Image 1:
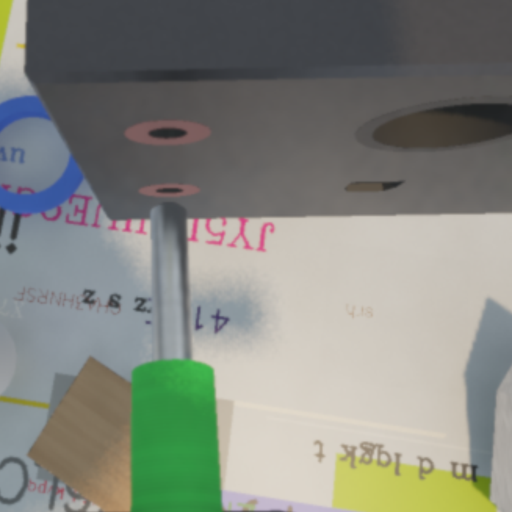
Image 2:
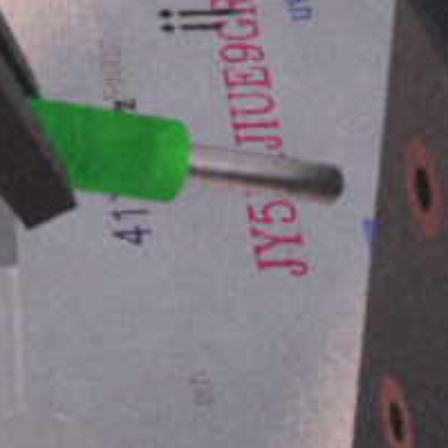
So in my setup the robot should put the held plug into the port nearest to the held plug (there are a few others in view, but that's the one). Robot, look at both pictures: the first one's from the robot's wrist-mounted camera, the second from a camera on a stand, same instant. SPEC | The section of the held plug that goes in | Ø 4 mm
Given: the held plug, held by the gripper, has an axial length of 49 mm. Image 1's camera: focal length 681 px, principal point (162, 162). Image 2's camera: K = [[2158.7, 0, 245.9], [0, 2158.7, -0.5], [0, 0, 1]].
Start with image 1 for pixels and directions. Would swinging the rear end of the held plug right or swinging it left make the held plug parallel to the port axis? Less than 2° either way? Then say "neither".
neither
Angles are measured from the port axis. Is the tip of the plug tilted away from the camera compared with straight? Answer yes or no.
yes
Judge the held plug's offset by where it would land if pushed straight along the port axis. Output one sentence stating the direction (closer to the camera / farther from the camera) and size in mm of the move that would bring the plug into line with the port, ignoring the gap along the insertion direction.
Move it 2.1 mm farther from the camera.
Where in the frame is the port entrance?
(167, 133)
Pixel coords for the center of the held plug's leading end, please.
(168, 208)
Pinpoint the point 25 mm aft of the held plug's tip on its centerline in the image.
(175, 451)
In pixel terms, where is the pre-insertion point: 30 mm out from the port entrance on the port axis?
(172, 407)
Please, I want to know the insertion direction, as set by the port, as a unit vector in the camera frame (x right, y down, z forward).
[-0.02, -0.97, 0.24]
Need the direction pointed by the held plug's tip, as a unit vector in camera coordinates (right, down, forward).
[-0.02, -0.82, 0.57]
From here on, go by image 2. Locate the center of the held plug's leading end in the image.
(336, 185)
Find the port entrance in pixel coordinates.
(423, 188)
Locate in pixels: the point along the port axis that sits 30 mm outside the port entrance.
(129, 234)
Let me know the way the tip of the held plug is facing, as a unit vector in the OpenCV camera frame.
[0.88, 0.17, 0.44]
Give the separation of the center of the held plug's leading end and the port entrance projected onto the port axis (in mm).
9.2 mm
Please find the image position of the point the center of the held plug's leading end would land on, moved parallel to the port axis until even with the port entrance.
(425, 172)
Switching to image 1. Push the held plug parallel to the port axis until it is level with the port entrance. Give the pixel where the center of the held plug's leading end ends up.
(167, 127)
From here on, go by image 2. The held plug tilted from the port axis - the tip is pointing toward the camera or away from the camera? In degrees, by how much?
away, 14.4°
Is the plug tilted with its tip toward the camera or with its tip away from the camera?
It's tilted 14.4° with its tip away from the camera.
